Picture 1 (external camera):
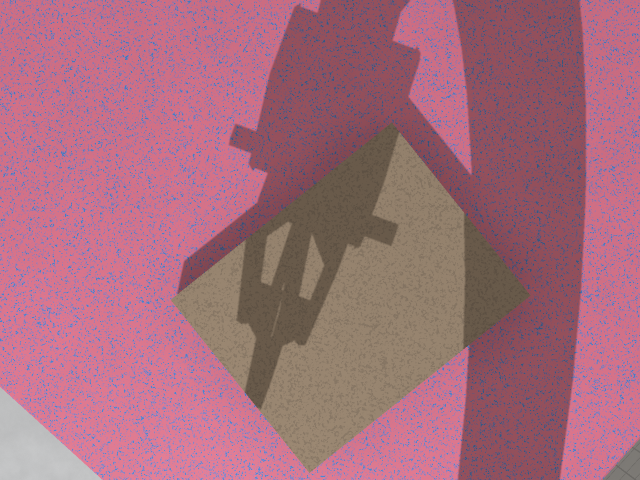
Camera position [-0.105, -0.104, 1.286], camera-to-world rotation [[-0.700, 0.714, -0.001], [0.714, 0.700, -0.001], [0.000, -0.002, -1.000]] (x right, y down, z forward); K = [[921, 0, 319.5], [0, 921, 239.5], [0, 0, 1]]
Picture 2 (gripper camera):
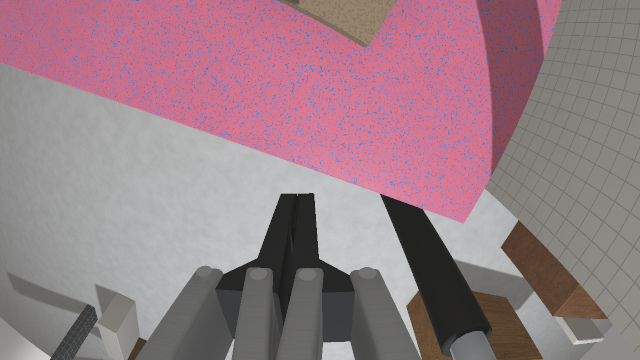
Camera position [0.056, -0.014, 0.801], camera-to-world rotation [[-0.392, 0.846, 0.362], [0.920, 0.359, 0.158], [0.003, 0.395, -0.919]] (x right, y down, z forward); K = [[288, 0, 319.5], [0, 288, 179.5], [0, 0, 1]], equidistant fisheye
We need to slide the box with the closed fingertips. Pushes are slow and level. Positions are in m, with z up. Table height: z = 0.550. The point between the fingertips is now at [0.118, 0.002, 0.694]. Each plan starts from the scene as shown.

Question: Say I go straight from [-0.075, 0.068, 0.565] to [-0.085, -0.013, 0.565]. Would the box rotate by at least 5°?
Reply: No

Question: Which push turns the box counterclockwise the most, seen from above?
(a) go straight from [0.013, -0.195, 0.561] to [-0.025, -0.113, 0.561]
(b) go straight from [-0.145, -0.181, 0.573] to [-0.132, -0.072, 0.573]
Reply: (a)

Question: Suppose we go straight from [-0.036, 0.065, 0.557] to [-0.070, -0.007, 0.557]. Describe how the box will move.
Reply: It slides along with almost no turn.

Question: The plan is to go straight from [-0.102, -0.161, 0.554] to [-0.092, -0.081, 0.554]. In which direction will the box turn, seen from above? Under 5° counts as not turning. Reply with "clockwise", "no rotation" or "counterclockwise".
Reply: no rotation

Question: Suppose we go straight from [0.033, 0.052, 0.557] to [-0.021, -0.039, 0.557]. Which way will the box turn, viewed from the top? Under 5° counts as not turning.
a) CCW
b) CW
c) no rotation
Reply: b

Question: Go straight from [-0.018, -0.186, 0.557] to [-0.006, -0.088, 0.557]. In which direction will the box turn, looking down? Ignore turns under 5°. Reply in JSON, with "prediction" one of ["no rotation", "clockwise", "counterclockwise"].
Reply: {"prediction": "counterclockwise"}

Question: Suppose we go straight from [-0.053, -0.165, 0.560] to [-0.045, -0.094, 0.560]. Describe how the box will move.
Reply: It slides, and turns counterclockwise by about 20° (seen from above).

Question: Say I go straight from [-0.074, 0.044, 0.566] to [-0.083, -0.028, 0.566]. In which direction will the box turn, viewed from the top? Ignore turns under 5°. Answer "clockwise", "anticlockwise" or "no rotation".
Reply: no rotation

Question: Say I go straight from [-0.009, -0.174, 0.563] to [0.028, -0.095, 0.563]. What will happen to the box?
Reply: It slides, and turns counterclockwise by about 25° (seen from above).

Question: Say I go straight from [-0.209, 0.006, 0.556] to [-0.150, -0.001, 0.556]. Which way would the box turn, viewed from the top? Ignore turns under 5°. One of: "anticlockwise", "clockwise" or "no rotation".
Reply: clockwise

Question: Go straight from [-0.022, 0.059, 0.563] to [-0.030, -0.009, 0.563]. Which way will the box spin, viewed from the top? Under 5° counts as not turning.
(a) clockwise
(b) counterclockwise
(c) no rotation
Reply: a

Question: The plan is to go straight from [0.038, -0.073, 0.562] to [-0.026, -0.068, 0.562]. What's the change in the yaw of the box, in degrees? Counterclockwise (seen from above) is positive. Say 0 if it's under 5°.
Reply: 0
